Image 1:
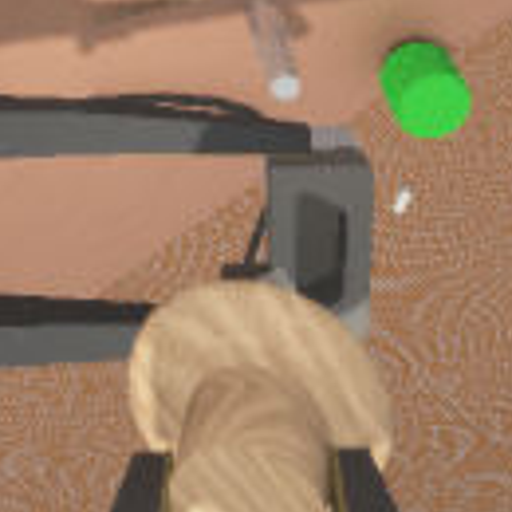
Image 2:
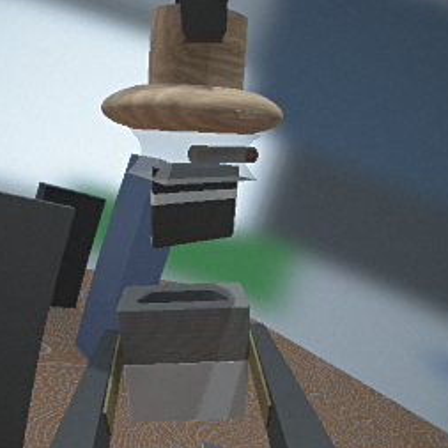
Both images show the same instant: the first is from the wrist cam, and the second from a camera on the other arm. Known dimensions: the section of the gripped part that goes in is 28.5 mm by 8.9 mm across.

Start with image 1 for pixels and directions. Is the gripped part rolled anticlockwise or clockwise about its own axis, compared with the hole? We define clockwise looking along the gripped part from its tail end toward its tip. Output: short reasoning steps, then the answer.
Across its tip, its midline runs from x=257, y=315 to x=291, y=298
Matched to the hole, that would run from x=254, y=306 to x=294, y=307
So it's rolled about 31° anticlockwise
=> Anticlockwise
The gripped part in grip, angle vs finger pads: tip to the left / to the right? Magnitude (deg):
Right, 5°
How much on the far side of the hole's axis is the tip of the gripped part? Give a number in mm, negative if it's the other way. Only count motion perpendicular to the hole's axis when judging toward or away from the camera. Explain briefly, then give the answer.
Image 1: tip at x=274, y=306, hole at x=321, y=257
Image 2: tip at x=187, y=238, hole at x=182, y=295
Let g be the gap along the axis, d the offset away from image 1's camera, and s the offset to the right in image 1
s ≈ -11.9 mm
In image 1 it looks 7.7 mm out along the axis: 0.37 g + 0.93 d + 0.07 s = 7.7
In image 2 it looks 17.0 mm out along the axis: 0.94 g + 0.05 d + 0.35 s = 17.0
Solving: g = 22.5 mm, d = 0.2 mm
=> 0.2
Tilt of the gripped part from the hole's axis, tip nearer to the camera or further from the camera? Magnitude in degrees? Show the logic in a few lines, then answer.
Tip at x=274, y=306
50 mm back along its center line: x=256, y=452
If it were straight, that would be at x=285, y=433
The difference has a component of 15.8 px further from the camera
At about 5.21 px/mm, that's 15.8 / 5.21 = 3.0 mm
Its tail end leans asin(3.0 / 50) = 3° that way, so its tip points nearer to the camera
=> Nearer, 3°
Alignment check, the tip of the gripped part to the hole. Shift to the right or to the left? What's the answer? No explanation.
Right
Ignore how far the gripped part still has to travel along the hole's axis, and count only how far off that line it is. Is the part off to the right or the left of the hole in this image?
The left
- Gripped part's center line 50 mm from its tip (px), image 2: x=197, y=68
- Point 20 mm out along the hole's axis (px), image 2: x=180, y=238
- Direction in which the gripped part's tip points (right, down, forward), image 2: [-0.06, 0.89, 0.46]
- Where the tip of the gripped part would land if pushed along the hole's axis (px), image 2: x=190, y=307
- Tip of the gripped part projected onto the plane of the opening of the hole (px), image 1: x=271, y=267
